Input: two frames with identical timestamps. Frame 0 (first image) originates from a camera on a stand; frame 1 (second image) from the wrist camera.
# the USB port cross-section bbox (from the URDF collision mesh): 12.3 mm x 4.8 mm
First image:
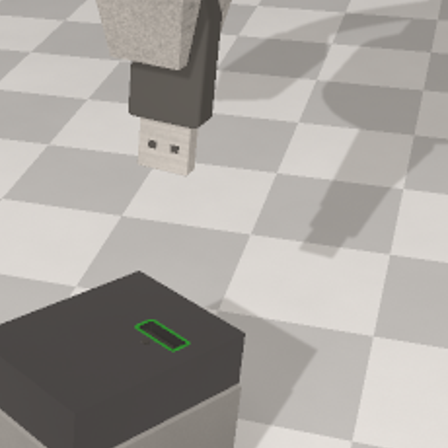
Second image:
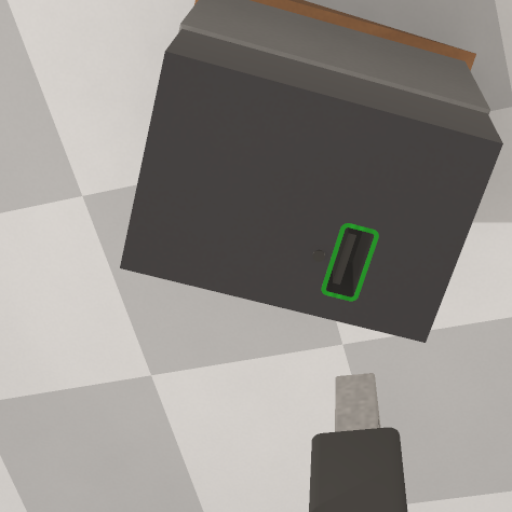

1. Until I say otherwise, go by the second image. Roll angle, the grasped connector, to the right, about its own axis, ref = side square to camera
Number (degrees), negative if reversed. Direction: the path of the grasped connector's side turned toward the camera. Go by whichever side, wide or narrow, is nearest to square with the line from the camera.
-4

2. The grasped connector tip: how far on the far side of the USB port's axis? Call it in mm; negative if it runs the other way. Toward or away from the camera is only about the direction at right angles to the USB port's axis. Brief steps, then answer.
The second image: tip at [360, 415], USB port at [349, 262]
The first image: tip at [165, 167], USB port at [162, 334]
Let g be the gap along the axis, d the offset away from the second image's camera, and s the offset to the right in the second image
s ≈ 0.7 mm
In the second image it looks 17.7 mm out along the axis: 0.48 g + 0.88 d = 17.7
In the first image it looks 36.8 mm out along the axis: 0.84 g - 0.23 d + 0.48 s = 36.8
Solving: g = 42.6 mm, d = -3.1 mm
Answer: -3.1

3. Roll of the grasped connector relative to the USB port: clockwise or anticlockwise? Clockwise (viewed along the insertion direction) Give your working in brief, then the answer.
Across its tip, its midline runs from [340, 417] to [379, 414]
Matched to the USB port, that would run from [341, 411] to [378, 420]
So it's rolled about 22° anticlockwise
Answer: Anticlockwise
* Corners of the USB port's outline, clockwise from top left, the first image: [137, 326], [151, 320], [187, 343], [172, 350]
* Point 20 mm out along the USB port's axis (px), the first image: [168, 261]
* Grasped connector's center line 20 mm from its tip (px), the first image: [172, 81]
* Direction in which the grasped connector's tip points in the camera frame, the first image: [-0.05, 0.90, 0.44]
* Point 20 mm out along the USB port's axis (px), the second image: [351, 330]
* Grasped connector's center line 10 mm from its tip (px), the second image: [362, 477]
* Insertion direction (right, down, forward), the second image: [0.00, -0.40, 0.92]
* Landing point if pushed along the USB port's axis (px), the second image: [353, 246]
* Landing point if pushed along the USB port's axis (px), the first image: [152, 329]

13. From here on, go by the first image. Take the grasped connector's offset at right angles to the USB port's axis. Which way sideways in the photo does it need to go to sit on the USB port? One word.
right

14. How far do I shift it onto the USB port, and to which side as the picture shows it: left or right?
2.3 mm to the right
